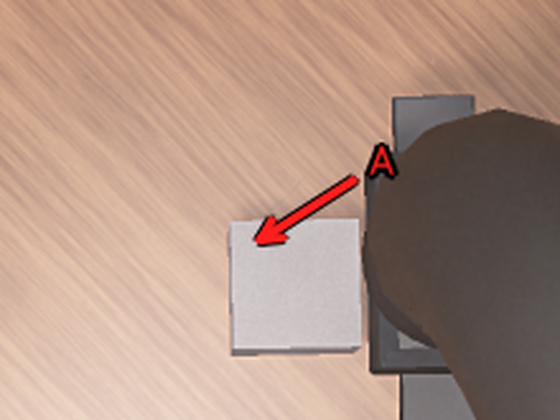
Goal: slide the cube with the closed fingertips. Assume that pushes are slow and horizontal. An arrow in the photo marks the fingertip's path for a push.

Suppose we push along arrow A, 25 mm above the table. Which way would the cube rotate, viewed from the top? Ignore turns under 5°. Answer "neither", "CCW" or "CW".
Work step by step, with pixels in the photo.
The push goes from (353, 180) to (260, 240).
In the photo, it goes mostly left.
The center of mass is at (293, 288).
The push's line passes above the center of mass.
Pushing left, above the center of mass, turns it counterclockwise.
Answer: CCW
